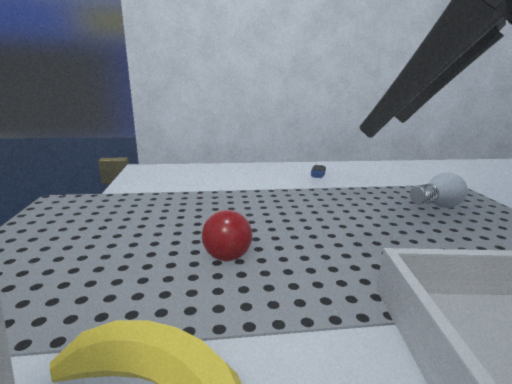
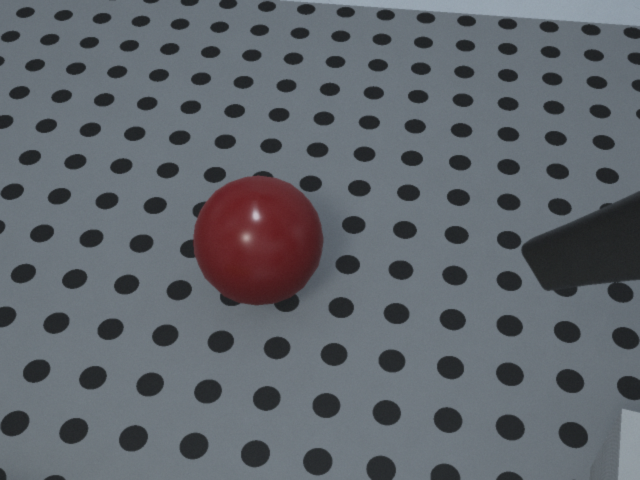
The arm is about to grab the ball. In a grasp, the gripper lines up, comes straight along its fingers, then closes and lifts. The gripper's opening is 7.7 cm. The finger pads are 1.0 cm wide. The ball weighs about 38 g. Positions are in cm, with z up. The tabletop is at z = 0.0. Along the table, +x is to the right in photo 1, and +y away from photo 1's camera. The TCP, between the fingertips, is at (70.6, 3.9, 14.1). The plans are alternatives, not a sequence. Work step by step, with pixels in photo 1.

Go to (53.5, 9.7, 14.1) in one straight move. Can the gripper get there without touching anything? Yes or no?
Path of the gripper's tip: (384, 125) to (164, 110)
Height above the table: 14.1 cm to 14.1 cm
Nothing is in the way.
Answer: Yes

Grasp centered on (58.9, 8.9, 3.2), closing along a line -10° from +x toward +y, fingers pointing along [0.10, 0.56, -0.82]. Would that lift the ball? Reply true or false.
Open fingertips: (189, 225) and (266, 233)
Their height above the table: 3.2 cm
Way in: clear.
The fingers overlap it by 1.8 cm from their tips.
Width at the pads: 4.7 cm
Once gripped, the pads press on it about 15° from head-on.
Weight: about 38 g
Center of mass: (227, 235)
The pads can hold that.
Answer: true
